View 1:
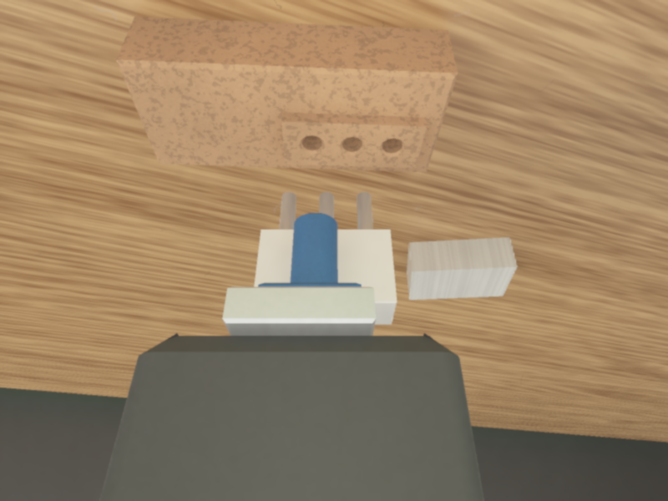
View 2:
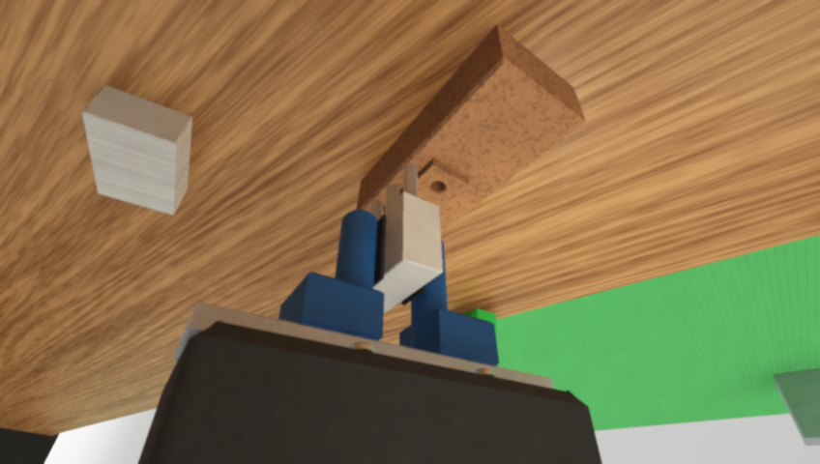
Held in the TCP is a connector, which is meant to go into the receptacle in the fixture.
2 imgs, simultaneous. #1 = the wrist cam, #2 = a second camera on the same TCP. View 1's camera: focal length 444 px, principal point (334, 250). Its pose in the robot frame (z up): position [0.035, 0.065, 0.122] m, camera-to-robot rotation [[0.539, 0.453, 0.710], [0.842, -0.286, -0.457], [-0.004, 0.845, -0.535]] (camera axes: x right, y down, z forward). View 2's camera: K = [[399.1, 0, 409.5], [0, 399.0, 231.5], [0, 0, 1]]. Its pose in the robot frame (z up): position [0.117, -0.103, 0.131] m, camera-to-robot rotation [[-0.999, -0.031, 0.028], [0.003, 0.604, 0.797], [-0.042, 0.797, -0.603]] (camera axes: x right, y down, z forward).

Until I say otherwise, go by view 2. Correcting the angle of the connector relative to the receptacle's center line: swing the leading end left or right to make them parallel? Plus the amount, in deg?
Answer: Right, 2°

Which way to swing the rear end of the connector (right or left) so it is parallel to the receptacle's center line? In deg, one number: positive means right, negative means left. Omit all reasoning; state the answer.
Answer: -2

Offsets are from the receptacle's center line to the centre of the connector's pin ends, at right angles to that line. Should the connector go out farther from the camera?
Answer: Yes

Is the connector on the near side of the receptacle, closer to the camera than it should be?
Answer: Yes

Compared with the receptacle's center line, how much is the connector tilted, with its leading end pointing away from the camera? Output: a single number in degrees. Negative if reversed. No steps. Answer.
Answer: -2

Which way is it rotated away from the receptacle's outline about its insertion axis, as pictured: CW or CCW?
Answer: CCW
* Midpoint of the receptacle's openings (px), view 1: (352, 146)
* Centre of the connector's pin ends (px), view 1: (326, 196)
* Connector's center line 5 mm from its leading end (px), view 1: (326, 208)
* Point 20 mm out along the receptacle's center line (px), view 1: (353, 198)
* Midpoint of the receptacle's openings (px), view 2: (418, 204)
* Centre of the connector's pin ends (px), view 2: (392, 187)
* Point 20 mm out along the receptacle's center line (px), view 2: (417, 244)
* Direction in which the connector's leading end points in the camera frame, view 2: [0.00, -0.82, 0.58]
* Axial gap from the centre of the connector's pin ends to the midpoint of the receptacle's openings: 6 mm
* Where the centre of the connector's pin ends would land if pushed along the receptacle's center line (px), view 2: (393, 176)
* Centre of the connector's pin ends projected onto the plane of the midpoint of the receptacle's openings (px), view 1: (326, 182)

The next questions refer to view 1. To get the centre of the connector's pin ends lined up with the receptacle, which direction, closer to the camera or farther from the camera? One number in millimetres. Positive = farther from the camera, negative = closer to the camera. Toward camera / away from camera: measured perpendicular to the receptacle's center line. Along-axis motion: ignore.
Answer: -16

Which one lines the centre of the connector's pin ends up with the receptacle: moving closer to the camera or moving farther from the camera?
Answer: Closer
